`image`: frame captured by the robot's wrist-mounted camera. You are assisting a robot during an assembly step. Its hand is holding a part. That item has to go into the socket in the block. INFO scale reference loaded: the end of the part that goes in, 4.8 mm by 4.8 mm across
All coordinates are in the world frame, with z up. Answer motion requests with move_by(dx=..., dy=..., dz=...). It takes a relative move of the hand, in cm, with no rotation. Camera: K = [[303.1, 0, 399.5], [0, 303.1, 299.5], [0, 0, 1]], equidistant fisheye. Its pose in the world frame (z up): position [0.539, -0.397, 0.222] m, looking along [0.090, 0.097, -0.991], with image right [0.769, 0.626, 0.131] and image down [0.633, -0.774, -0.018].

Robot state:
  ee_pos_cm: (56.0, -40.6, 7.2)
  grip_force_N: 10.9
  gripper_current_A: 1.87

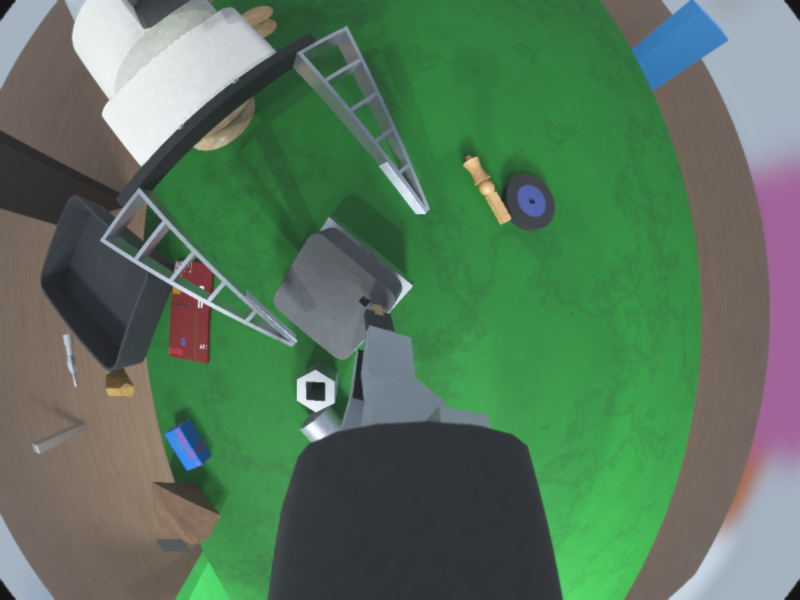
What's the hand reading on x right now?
56.0 cm

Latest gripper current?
1.87 A
